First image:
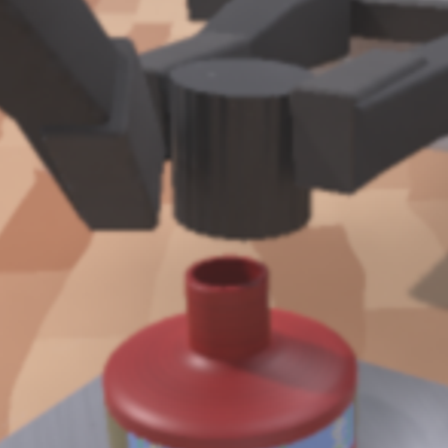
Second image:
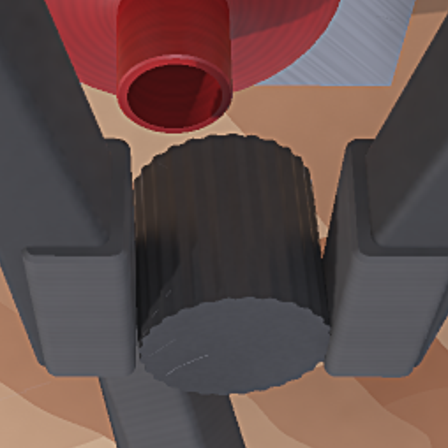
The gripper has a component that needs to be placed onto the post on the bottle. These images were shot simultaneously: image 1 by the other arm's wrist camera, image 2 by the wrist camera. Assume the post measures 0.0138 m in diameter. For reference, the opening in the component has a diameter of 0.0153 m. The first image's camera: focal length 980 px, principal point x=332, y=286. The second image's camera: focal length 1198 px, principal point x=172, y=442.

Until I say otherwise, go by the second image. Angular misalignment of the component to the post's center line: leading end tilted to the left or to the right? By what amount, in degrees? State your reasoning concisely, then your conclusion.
Leading end at x=221, y=193
20 mm back along its center line: x=234, y=341
If it were straight, that would be at x=226, y=343
The difference has a component of 7.9 px to the right
At about 9.15 px/mm, that's 7.9 / 9.15 = 0.9 mm
Its tail end leans asin(0.9 / 20) = 3° that way, so its leading end points to the left
Answer: Left, 3°
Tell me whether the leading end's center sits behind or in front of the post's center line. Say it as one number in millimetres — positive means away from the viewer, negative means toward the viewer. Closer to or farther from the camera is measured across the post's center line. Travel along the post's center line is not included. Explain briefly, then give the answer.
The second image: leading end at x=221, y=193, post at x=174, y=97
The first image: leading end at x=242, y=213, post at x=226, y=271
Let g be the gap along the axis, d the offset away from the second image's camera, and s the offset to the right in the second image
s ≈ 5.1 mm
In the second image it looks 10.9 mm out along the axis: 0.76 g + 0.65 d - 0.01 s = 10.9
In the first image it looks 8.7 mm out along the axis: 0.9 g - 0.36 d - 0.23 s = 8.7
Solving: g = 12.1 mm, d = 2.7 mm
Answer: +2.7
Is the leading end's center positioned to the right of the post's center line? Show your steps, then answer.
Leading end at x=221, y=193, post at x=174, y=97
Gap along the axis ≈ 12.0 mm
Pushed straight on, it lands at x=218, y=111
Its miss has a component of 42.8 px to the right
Scale that way ≈ 8.37 px/mm
Offset = 42.8 / 8.37 = 5.1 mm
Answer: Yes
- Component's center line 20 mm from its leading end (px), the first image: x=244, y=83
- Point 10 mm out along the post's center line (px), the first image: x=223, y=214
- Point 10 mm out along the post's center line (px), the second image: x=176, y=166
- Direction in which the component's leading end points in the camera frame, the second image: [-0.06, -0.90, 0.43]
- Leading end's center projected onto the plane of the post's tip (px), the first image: x=245, y=284
